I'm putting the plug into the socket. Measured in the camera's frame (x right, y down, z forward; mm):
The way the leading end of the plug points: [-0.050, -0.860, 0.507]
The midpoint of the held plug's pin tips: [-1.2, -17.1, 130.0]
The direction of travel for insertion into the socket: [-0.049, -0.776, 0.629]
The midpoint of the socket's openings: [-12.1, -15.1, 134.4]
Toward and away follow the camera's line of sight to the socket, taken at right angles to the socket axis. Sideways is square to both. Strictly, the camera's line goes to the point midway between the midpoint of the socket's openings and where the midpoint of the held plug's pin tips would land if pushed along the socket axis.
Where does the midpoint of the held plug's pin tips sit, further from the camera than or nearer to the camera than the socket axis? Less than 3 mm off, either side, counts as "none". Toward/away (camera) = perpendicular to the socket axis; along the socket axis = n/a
nearer
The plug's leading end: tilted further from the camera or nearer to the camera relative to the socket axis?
nearer
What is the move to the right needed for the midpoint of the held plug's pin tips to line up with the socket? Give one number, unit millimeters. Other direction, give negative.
-11
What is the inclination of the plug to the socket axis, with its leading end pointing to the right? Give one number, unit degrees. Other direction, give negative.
0
